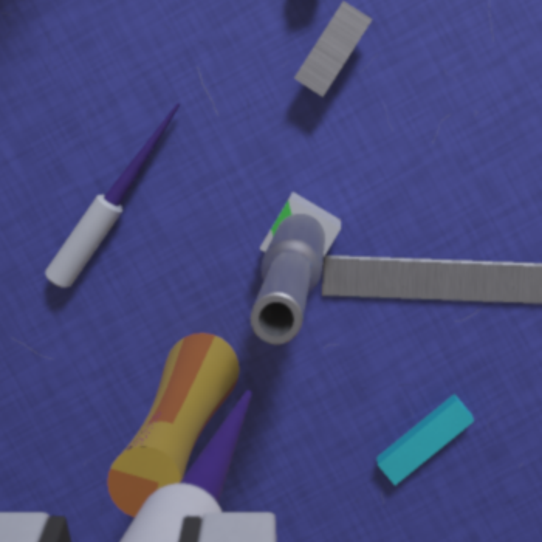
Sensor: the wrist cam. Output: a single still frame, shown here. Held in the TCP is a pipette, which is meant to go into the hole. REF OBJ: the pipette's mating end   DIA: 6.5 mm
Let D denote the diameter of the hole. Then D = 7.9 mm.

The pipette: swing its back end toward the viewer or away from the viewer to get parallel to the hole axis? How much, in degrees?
away, 1°
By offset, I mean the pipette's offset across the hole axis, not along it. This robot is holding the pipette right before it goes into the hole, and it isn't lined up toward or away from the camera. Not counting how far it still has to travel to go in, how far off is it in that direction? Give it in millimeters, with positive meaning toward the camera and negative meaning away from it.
-4 mm
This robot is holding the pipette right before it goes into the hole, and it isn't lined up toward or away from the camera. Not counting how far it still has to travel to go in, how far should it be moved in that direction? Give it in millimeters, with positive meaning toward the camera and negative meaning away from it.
+4 mm
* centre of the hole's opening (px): (276, 319)
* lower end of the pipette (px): (248, 394)
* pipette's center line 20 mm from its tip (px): (224, 440)
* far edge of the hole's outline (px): (271, 335)
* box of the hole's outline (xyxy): [258, 301, 293, 336]
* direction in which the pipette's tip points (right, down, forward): [0.05, 0.00, 1.00]
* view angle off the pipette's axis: 22°
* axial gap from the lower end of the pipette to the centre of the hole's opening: 34 mm
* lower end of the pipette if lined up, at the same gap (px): (259, 376)
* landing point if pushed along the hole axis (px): (267, 333)
